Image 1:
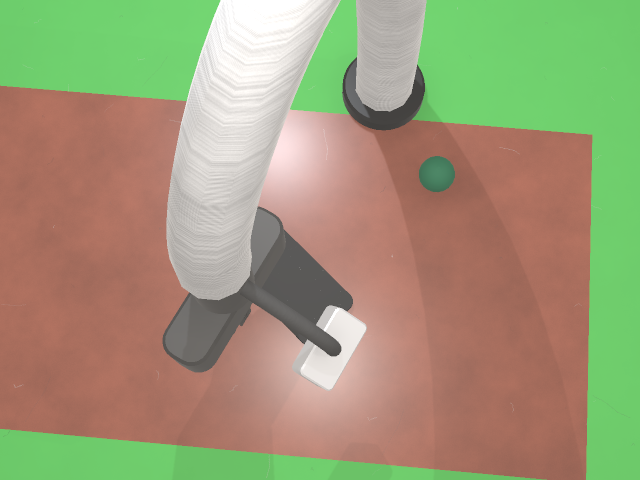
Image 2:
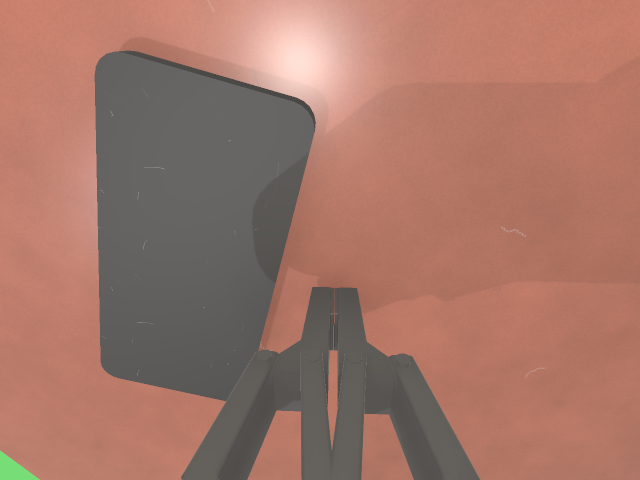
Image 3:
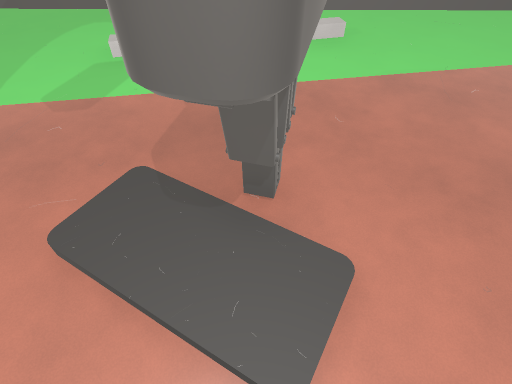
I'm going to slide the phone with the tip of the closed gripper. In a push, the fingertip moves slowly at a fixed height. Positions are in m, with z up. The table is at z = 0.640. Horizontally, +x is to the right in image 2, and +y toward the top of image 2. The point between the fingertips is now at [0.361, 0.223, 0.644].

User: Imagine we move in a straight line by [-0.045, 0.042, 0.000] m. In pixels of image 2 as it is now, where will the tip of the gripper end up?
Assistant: [215, 214]

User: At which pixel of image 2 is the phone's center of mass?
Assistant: [191, 263]

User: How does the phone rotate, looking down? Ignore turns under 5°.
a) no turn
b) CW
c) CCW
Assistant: c
